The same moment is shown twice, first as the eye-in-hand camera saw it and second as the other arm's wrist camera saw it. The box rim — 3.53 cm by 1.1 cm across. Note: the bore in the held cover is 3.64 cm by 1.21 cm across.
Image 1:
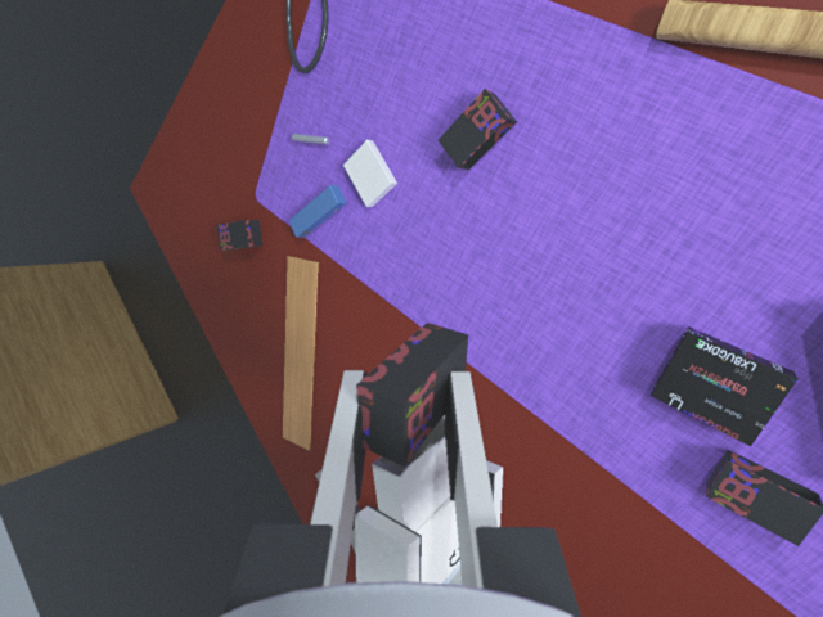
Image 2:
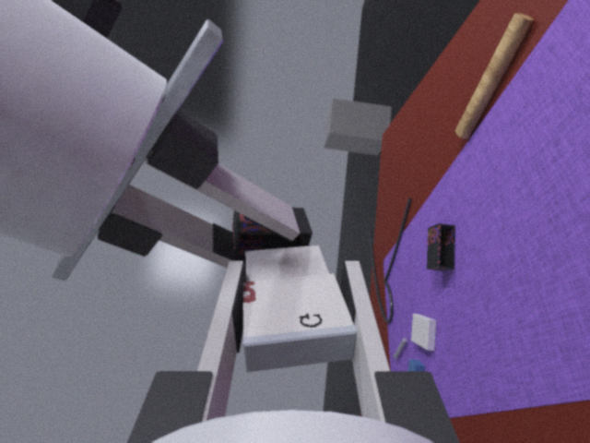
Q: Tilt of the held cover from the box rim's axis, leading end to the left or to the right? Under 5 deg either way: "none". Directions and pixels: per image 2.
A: none
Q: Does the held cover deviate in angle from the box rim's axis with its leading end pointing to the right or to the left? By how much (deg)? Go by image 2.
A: Right, 2 deg
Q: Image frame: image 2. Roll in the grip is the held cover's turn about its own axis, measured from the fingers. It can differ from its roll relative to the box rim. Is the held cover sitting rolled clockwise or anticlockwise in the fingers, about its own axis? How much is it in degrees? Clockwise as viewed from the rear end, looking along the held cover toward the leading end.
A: Clockwise, 30 deg
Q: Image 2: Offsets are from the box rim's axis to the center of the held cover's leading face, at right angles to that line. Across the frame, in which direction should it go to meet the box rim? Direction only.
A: right
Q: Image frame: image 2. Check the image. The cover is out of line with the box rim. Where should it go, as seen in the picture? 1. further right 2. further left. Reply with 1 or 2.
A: 1
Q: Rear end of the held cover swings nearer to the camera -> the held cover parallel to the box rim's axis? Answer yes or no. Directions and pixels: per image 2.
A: No
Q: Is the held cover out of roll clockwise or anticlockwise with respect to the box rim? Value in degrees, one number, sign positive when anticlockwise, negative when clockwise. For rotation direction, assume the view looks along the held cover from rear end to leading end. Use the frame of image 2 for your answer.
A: 9
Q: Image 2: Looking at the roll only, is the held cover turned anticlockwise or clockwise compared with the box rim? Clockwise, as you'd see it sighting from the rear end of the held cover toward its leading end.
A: Anticlockwise
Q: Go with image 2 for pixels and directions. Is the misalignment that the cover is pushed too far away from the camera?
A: No
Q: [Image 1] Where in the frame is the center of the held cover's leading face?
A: [415, 416]
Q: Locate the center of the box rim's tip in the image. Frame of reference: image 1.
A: [421, 440]
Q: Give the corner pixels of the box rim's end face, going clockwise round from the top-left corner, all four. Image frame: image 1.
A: [372, 463], [440, 410], [466, 419], [398, 476]
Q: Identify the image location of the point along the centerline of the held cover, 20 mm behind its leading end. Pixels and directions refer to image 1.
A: [417, 363]
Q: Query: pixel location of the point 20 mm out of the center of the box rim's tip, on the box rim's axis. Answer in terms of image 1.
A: [416, 386]
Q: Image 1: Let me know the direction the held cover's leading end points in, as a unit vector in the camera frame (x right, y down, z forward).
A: [-0.01, 0.88, 0.47]
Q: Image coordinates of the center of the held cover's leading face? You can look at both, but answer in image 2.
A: [273, 243]
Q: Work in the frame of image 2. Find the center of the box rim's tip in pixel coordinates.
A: [282, 257]
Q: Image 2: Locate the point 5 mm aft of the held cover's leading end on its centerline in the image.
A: [272, 237]
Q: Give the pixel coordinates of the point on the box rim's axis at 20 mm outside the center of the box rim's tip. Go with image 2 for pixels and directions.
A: [278, 236]
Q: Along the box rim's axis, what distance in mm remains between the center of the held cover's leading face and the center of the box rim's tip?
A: 11 mm
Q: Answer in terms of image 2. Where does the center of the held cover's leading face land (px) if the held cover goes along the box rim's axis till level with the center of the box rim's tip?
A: [276, 255]
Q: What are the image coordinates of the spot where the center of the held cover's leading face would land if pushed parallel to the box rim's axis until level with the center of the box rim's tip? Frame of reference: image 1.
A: [418, 447]
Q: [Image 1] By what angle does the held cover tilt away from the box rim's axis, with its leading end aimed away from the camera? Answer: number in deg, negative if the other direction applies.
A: 9
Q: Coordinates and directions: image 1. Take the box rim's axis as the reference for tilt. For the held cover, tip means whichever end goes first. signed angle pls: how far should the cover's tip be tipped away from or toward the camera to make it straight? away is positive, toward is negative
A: -9°
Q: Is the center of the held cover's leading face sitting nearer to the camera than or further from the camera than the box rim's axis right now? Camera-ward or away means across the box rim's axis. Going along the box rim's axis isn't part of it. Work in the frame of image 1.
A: Nearer
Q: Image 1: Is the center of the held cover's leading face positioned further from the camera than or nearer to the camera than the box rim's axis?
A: Nearer
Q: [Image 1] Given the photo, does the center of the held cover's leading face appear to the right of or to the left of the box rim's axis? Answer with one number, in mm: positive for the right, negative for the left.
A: -1
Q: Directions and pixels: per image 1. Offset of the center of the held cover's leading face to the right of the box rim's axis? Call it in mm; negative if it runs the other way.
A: -1
